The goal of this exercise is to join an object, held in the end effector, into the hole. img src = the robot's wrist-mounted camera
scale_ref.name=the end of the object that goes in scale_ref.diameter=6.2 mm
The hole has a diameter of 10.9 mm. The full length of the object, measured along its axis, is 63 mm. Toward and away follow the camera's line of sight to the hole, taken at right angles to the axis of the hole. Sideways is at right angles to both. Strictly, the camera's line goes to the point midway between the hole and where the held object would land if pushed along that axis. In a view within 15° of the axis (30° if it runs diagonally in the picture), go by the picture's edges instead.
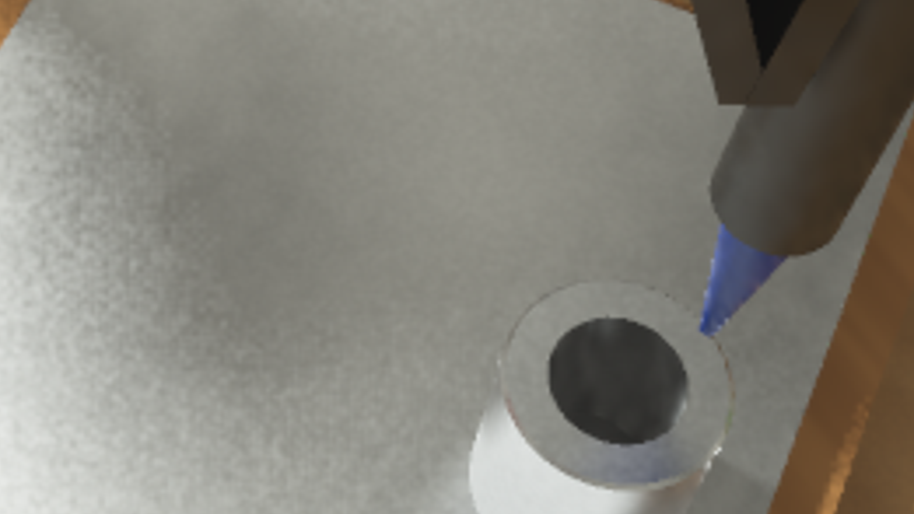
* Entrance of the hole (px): (617, 380)
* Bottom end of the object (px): (707, 329)
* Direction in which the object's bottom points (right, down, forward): [-0.04, 0.58, 0.81]
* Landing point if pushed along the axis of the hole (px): (683, 381)
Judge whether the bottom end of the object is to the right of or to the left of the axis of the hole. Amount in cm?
Right, 0.46 cm
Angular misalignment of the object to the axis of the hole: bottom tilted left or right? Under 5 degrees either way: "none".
none
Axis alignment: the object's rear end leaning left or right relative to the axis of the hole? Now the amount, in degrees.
Right, 1 degree
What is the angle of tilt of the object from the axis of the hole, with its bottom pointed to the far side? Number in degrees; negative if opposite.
-2
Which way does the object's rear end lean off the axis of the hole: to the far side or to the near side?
Far side
